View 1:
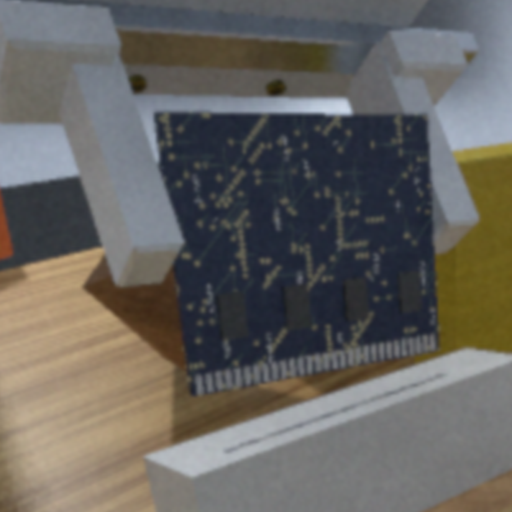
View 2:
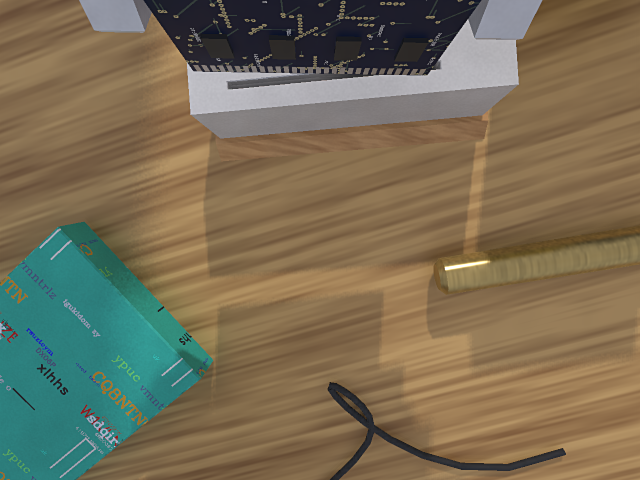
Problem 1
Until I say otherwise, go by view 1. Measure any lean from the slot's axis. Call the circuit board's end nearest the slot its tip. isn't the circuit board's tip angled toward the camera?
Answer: yes
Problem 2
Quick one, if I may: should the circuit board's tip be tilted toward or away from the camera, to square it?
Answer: Away
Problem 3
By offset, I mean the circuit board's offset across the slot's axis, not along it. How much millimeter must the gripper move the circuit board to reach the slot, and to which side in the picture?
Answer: 3.0 mm to the right
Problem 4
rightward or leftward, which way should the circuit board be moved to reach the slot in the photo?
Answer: rightward
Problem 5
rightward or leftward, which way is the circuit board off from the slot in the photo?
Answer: leftward
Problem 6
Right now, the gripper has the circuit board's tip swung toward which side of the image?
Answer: Left
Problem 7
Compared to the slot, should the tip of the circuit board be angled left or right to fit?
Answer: Right.
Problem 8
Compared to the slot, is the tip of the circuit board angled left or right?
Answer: Left.
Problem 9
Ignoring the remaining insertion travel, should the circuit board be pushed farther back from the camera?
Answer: Yes.
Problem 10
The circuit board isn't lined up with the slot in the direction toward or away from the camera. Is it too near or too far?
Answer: Too near
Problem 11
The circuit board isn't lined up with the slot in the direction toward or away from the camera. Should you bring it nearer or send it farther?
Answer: Farther
